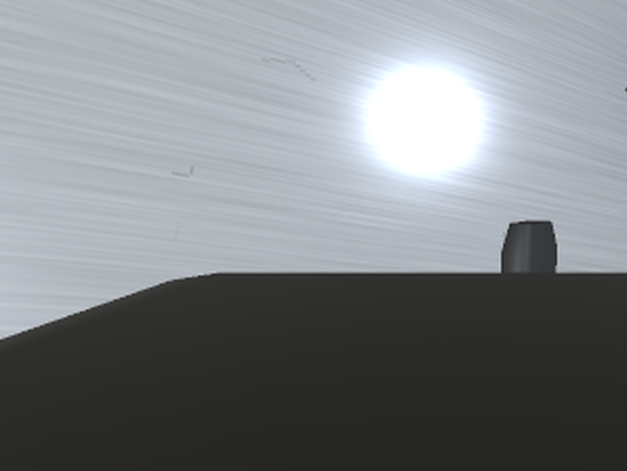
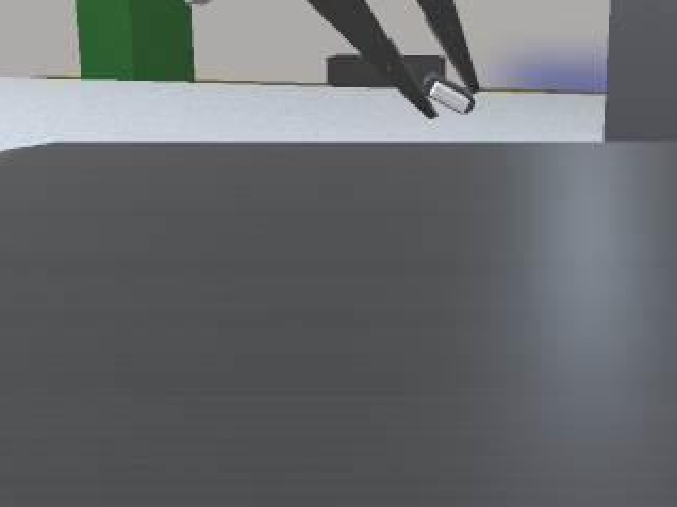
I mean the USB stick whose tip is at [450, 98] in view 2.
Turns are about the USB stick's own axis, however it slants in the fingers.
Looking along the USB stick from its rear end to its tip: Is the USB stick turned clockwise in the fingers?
Yes
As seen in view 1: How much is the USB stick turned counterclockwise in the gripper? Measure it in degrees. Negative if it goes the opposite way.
-30
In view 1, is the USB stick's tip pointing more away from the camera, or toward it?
Away
